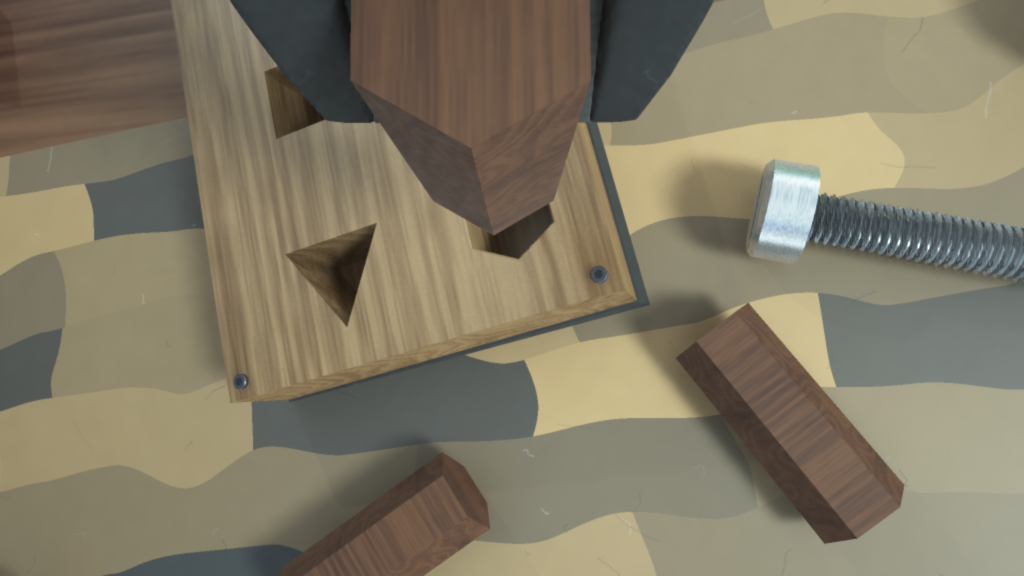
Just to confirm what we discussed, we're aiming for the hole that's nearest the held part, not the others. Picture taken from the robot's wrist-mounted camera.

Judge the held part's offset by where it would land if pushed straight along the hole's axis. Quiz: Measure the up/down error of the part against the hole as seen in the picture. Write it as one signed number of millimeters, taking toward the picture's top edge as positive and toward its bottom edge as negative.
-5.3 mm
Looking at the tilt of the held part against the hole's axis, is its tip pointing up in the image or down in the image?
up
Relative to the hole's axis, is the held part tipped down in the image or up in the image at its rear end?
down
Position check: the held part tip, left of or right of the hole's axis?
right
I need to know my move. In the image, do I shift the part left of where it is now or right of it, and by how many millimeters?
Left of it, 15.1 mm
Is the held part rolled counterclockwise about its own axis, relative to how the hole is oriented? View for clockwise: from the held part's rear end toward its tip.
no
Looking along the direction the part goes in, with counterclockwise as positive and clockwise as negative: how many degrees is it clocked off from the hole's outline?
-15°
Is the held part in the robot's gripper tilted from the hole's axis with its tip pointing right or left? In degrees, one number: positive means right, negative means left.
-17
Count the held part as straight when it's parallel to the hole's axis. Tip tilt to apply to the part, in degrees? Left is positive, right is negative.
-17°
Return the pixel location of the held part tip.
(493, 166)
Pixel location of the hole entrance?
(505, 211)
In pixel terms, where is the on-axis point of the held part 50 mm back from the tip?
(479, 72)
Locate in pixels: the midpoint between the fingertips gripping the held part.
(482, 113)
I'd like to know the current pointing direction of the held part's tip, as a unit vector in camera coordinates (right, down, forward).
[-0.02, 0.07, 1.00]
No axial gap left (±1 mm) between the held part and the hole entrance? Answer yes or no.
no
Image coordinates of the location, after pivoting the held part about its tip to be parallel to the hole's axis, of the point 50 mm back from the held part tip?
(369, 50)
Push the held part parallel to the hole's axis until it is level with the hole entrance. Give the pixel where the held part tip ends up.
(556, 226)
